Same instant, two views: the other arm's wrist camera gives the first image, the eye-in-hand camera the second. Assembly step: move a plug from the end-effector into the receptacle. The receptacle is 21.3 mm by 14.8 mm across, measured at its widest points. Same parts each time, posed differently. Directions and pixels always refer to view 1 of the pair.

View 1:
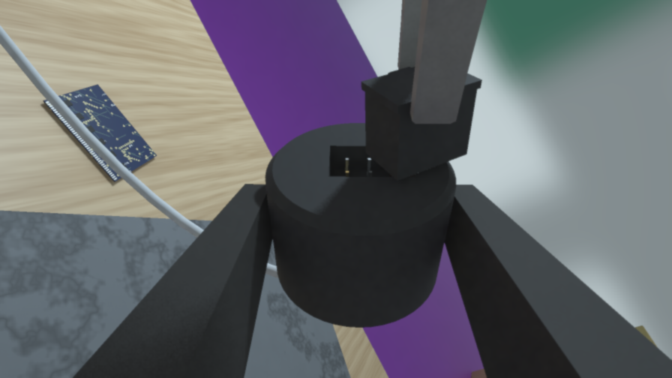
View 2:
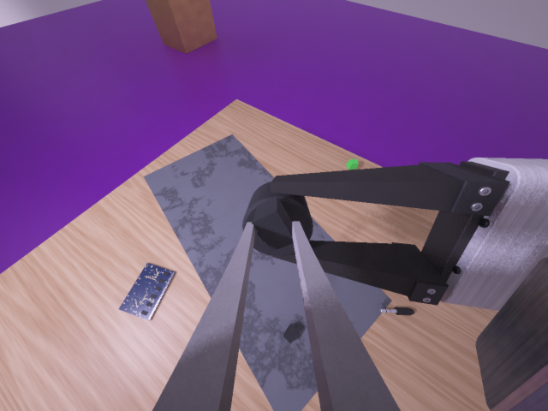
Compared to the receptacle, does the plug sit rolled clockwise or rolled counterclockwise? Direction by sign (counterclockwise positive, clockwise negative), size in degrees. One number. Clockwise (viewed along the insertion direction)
+27.9

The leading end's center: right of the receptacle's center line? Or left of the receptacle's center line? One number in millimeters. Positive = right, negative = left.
+11
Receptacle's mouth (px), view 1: [370, 160]

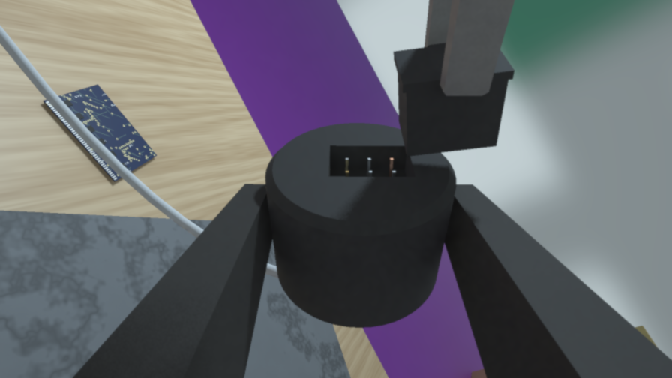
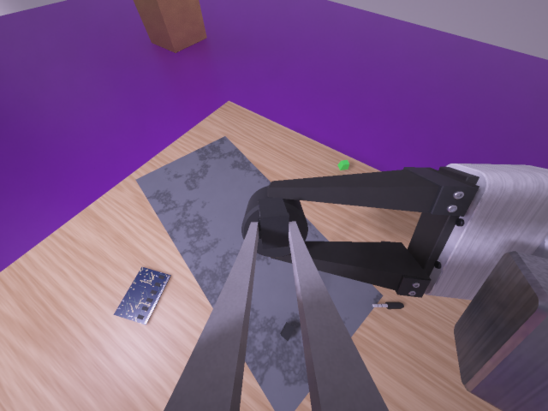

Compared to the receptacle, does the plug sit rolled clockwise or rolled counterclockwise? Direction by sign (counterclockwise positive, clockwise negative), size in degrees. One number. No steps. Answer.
+1.5

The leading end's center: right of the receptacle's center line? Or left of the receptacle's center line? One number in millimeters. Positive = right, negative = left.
+18
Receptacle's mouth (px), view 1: [370, 160]

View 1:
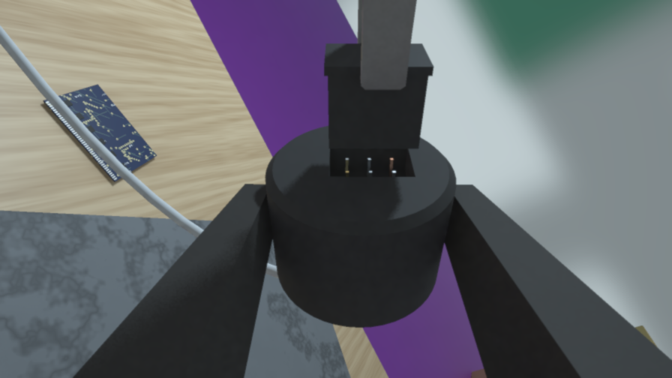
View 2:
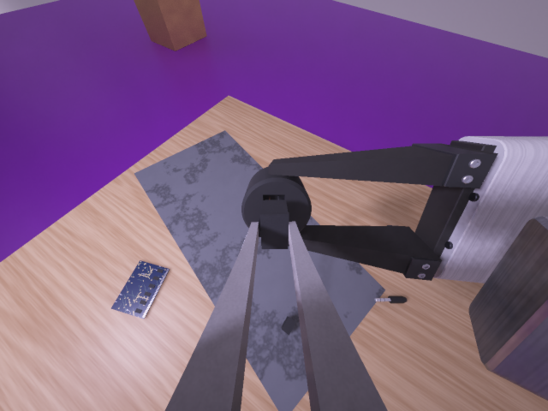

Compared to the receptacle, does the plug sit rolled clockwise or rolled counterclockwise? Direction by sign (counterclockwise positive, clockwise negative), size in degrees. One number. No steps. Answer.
0.0

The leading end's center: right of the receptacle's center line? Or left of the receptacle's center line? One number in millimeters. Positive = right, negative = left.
0
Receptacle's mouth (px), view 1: [370, 160]
